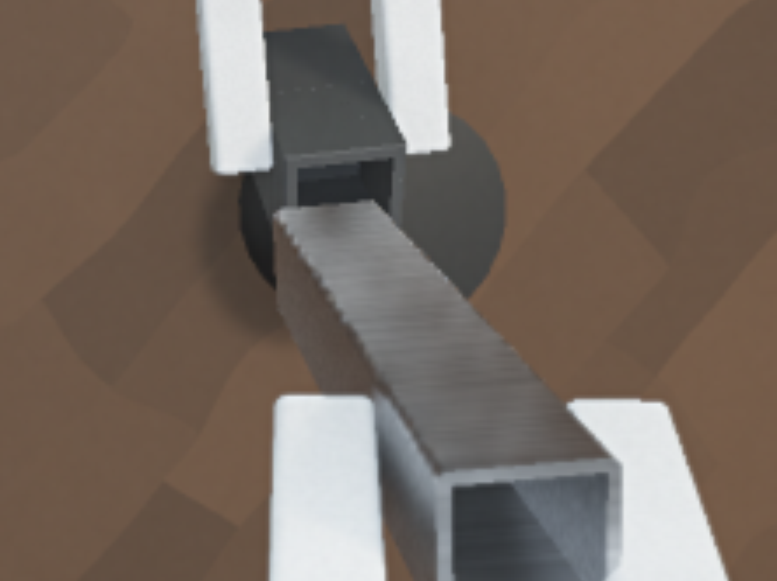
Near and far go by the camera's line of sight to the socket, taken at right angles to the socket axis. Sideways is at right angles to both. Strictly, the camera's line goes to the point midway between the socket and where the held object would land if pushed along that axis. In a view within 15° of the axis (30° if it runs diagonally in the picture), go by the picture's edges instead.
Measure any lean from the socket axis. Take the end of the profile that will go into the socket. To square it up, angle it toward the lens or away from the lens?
Toward the lens

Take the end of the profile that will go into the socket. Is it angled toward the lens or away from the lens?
Away from the lens

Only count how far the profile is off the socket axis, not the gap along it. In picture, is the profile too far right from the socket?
No

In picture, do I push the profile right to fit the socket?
Yes

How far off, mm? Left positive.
5.4 mm

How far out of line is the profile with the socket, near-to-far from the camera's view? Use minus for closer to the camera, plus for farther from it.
-12.8 mm

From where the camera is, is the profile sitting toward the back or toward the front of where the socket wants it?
front
